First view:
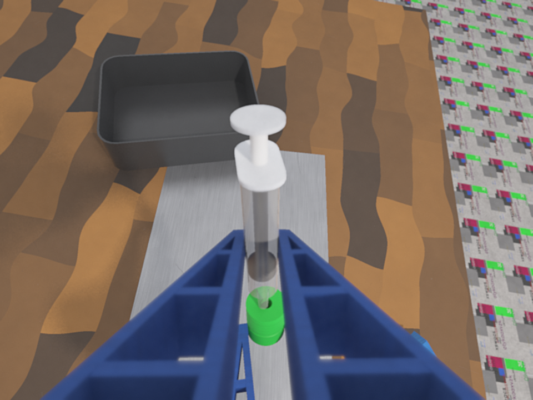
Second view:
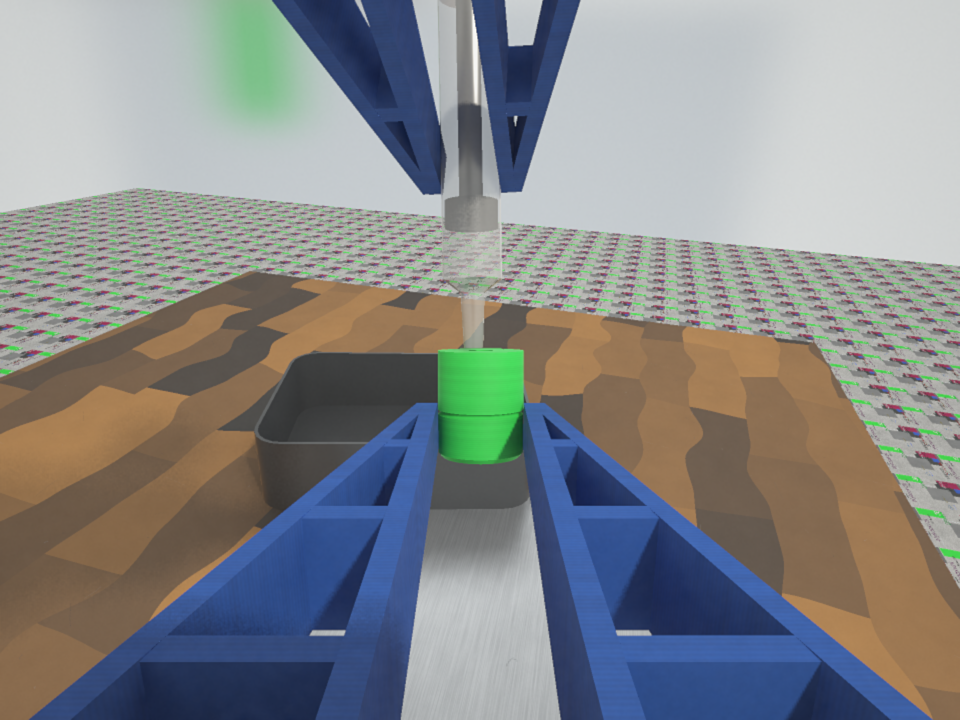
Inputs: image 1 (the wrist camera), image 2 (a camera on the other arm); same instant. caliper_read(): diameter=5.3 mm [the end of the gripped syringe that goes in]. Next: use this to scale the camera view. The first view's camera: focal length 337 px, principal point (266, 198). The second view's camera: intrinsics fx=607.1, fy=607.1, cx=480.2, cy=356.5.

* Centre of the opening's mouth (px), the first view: (266, 303)
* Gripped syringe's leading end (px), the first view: (263, 305)
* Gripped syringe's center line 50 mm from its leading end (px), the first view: (261, 231)
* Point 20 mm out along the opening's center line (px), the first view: (266, 277)
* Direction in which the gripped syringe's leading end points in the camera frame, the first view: [0.01, 0.76, 0.65]
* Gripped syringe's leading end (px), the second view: (473, 347)
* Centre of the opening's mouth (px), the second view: (480, 350)
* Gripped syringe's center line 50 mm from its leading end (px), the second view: (469, 119)
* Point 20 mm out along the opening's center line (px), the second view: (480, 261)
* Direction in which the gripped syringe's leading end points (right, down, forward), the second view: [0.02, 1.00, 0.06]
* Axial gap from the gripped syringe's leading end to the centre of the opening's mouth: 1 mm
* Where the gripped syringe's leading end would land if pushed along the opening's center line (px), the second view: (473, 350)
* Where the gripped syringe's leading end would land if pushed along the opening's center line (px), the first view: (263, 306)
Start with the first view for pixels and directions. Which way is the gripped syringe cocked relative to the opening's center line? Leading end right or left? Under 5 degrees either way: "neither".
neither
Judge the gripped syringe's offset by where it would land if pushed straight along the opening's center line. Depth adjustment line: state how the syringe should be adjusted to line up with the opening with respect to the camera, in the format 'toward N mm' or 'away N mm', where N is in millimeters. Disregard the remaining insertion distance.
away 2 mm
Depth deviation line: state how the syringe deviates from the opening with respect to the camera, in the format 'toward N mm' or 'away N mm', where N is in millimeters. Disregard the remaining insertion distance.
toward 2 mm
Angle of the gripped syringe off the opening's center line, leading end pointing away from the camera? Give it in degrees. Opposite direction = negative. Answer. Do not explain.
0
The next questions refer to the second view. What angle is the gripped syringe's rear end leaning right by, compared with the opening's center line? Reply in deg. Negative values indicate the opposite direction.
-1
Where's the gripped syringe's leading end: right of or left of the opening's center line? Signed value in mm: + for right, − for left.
-2
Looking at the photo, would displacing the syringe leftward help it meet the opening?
No
